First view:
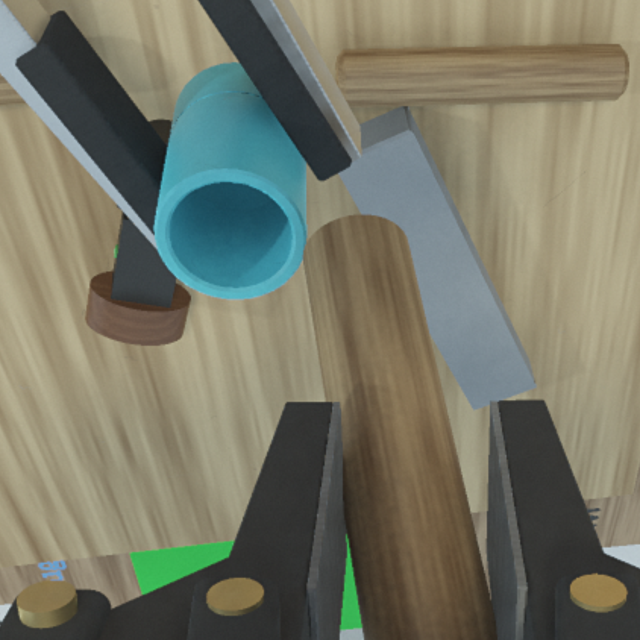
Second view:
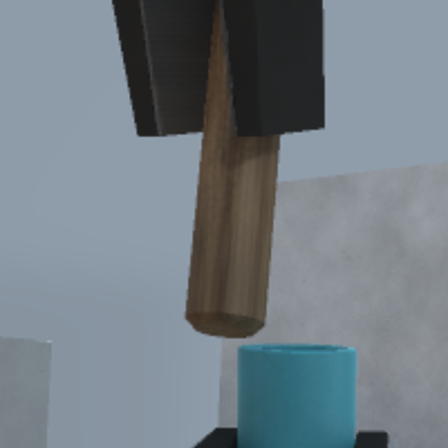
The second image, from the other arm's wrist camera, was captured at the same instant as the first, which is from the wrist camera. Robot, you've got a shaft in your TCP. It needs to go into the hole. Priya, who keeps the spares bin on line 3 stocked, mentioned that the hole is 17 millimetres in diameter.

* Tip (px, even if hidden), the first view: (354, 243)
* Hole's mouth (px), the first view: (231, 238)
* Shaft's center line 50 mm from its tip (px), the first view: (415, 558)
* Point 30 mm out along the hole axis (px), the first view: (220, 373)
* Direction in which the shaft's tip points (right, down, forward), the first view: [-0.18, -0.84, 0.52]
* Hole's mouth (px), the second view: (298, 347)
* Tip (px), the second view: (224, 331)
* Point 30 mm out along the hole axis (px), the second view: (300, 174)
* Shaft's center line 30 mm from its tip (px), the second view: (237, 180)
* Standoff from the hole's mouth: 2.0 mm
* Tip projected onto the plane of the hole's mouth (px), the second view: (224, 342)
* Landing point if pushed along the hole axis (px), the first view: (353, 236)

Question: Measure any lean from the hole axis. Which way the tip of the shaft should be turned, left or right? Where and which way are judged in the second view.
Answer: It should be turned to the right.

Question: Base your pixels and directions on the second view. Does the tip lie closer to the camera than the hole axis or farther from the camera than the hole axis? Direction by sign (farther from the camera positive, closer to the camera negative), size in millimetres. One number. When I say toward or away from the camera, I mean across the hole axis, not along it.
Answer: 10.7

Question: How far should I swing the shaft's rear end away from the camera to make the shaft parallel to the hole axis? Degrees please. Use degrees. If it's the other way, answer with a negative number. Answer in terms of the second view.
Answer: -15

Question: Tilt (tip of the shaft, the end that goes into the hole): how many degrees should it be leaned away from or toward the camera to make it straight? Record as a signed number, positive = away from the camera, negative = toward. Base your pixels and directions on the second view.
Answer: 15°

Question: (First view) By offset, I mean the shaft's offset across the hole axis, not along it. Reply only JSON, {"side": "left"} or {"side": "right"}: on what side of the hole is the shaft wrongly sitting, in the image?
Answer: {"side": "right"}

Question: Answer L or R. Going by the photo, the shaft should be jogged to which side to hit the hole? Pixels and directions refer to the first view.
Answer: L

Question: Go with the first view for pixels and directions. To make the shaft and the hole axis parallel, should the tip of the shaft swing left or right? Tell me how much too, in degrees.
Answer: Right, 7 degrees

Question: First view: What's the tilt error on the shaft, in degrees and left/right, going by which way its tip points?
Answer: 7° left
